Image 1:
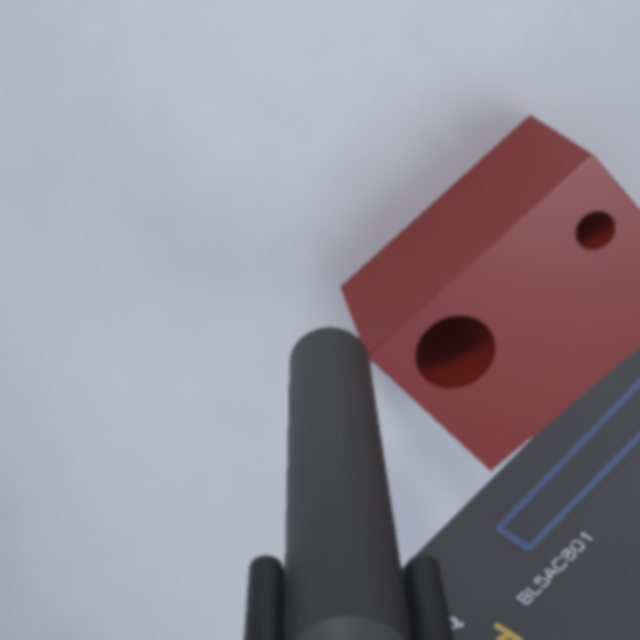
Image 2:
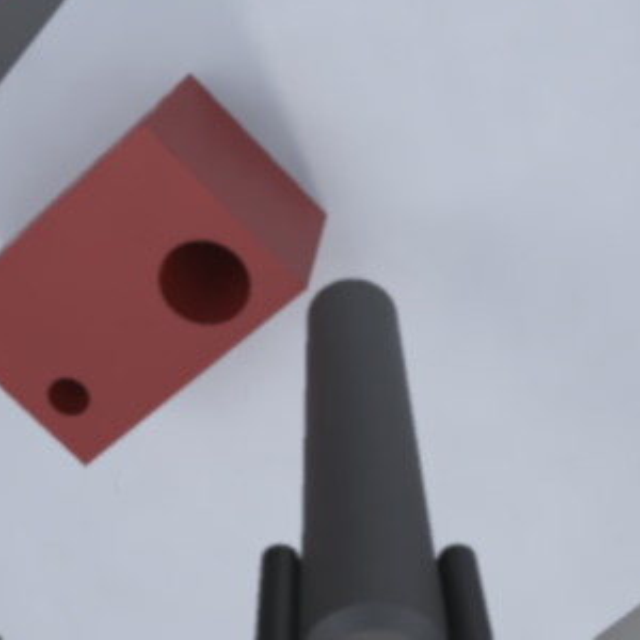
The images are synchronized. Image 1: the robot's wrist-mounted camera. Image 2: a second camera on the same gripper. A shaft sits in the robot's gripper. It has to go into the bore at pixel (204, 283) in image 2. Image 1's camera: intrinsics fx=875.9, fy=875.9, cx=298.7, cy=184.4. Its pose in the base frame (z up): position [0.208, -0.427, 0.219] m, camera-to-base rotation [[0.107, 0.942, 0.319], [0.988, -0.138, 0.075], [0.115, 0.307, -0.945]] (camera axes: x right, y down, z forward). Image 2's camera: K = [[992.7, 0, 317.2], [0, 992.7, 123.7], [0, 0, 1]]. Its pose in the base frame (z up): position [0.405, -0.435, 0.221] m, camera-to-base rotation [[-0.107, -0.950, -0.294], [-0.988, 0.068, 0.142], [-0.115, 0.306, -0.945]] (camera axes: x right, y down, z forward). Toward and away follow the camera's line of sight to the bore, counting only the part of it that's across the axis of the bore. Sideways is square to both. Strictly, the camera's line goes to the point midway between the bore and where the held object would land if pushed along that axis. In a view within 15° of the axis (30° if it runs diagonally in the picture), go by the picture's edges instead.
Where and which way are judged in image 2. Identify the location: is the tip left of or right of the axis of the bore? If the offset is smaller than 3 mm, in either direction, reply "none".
Right
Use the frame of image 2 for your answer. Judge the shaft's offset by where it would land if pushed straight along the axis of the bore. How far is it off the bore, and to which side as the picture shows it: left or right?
30.5 mm to the right
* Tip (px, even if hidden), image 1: (329, 358)
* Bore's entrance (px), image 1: (455, 352)
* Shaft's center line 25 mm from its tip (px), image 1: (333, 421)
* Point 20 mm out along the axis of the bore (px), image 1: (481, 397)
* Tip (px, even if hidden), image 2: (351, 314)
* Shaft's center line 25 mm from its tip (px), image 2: (356, 384)
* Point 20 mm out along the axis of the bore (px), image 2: (180, 331)
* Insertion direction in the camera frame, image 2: [0.11, -0.31, 0.95]
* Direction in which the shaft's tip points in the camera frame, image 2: [0.00, -0.31, 0.95]
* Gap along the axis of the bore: 4.6 mm
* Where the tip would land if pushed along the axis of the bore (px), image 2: (353, 303)
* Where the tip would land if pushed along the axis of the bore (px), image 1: (326, 349)
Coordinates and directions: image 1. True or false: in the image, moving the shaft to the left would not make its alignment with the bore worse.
False
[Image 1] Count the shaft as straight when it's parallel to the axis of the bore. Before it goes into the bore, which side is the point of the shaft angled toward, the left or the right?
It's angled toward the right.
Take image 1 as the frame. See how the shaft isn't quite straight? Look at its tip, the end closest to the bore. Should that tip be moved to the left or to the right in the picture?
Left
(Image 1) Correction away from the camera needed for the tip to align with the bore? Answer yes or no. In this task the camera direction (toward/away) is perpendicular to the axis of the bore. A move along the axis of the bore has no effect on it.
Yes
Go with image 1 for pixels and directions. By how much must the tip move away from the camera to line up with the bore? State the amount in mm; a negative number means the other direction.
14.7
